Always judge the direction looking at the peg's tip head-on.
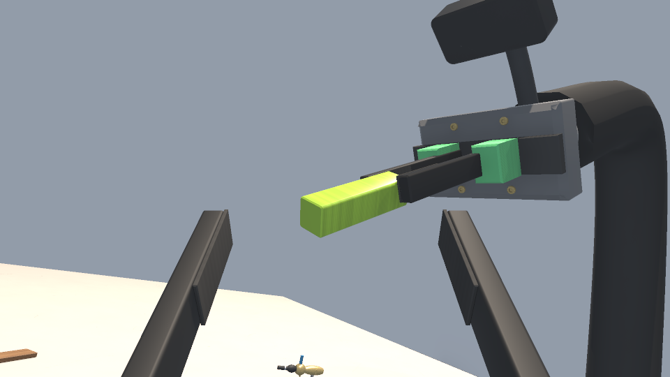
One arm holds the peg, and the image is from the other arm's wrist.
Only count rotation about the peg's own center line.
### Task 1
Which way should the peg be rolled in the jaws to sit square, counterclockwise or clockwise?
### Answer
Counterclockwise

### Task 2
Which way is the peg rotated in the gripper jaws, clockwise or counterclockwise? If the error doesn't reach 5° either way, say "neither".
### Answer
Clockwise
